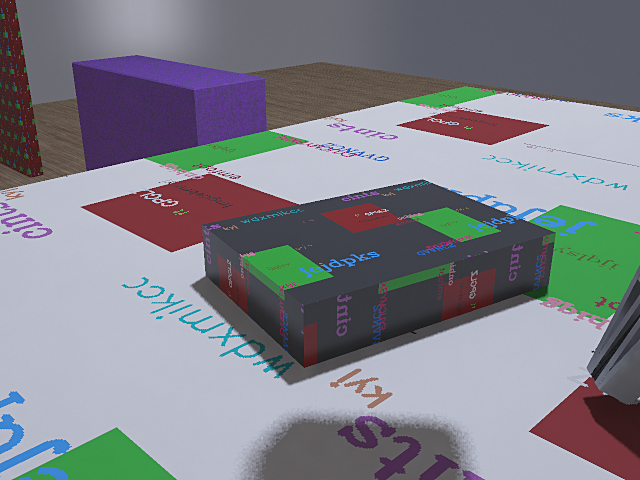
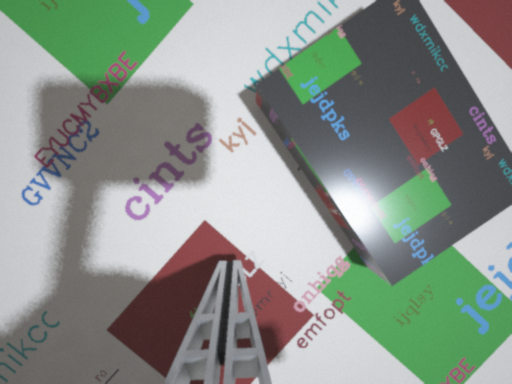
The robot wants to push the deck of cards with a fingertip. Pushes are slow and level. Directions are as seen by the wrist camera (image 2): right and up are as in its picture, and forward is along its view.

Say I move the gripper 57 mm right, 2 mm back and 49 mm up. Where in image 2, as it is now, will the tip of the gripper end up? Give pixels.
(358, 158)

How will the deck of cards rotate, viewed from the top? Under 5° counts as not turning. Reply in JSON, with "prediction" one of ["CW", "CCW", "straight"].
{"prediction": "straight"}

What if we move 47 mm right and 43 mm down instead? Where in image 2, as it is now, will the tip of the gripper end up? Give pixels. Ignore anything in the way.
(333, 362)
